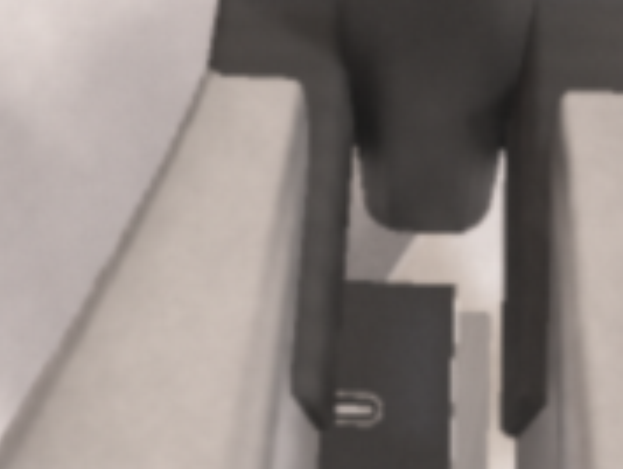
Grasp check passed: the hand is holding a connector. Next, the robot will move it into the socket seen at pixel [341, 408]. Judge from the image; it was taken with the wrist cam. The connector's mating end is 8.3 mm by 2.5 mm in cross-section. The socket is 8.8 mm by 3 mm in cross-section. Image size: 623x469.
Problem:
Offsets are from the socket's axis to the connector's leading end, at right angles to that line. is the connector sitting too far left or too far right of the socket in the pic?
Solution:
too far right
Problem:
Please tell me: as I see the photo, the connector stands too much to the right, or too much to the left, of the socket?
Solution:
Too much to the right
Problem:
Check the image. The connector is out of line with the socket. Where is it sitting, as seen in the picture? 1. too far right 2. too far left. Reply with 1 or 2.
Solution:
1
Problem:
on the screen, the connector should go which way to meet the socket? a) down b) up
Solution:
a
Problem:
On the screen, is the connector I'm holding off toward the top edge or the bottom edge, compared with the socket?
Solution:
top
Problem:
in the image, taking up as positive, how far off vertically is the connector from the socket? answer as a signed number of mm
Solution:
+11.8 mm
